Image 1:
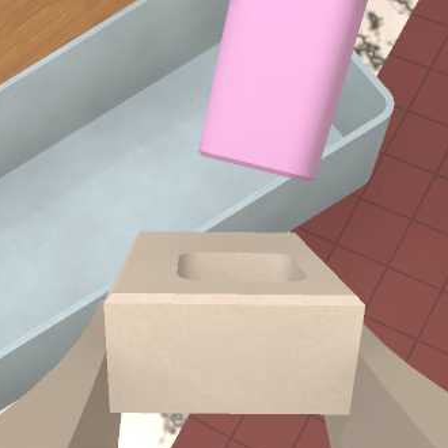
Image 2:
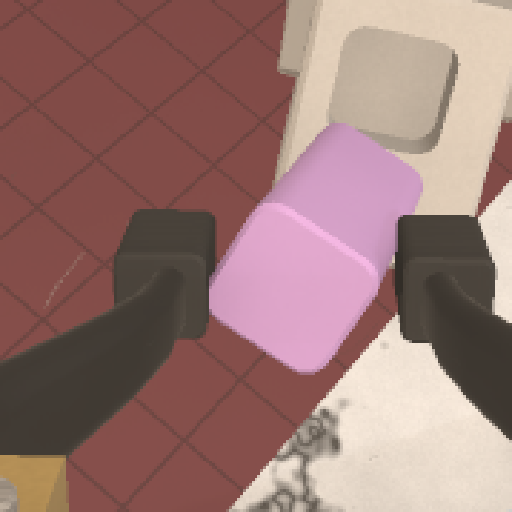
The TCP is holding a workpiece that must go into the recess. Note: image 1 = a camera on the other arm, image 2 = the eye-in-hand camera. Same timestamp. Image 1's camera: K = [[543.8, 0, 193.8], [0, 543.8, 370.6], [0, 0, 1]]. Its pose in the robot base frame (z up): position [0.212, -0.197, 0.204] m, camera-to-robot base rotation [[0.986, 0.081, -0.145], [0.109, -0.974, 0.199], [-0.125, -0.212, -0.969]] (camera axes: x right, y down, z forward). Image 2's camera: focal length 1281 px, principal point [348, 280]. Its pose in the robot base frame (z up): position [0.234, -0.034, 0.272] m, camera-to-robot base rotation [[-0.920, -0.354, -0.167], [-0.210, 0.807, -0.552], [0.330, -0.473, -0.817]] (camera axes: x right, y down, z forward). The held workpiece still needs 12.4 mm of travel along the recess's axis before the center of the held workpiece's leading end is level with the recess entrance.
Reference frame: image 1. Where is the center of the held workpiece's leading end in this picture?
[258, 168]
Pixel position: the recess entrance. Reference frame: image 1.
[238, 265]
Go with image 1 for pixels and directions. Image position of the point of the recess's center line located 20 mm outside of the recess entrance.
[245, 114]
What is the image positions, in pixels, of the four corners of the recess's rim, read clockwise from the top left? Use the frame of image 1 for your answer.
[178, 251], [289, 253], [311, 282], [176, 280]
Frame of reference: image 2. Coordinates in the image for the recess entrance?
[392, 91]
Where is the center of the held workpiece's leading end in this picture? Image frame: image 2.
[351, 192]
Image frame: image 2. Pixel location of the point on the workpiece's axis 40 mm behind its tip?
[290, 288]
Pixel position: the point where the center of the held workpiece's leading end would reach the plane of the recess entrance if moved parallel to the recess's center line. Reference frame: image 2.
[349, 168]
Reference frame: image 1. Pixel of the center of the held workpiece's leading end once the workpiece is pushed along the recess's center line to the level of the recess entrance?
[253, 247]
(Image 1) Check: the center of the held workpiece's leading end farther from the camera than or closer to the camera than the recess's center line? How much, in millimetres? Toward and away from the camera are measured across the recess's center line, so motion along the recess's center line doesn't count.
farther, 13 mm
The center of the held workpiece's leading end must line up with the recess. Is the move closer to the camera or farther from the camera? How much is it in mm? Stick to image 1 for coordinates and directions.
closer, 13 mm
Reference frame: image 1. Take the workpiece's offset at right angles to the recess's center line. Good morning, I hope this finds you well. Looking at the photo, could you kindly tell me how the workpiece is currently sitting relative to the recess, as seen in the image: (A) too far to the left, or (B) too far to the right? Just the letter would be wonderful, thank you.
B
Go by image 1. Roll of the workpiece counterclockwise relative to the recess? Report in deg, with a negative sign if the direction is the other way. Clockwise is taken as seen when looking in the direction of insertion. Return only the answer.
-19
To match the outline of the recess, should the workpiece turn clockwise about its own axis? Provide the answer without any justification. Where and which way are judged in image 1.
no
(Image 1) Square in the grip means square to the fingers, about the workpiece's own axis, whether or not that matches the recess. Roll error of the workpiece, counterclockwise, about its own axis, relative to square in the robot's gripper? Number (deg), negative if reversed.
-31
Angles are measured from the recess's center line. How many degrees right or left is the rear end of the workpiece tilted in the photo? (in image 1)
12° right.
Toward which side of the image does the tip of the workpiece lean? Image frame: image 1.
Left
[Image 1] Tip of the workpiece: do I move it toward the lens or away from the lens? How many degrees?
Away from the lens, 3°
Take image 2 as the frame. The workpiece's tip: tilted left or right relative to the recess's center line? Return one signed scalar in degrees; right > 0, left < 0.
11
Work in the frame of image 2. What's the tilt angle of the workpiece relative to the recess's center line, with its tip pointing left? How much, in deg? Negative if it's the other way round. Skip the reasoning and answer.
-11
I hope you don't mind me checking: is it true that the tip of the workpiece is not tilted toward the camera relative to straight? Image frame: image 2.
Yes
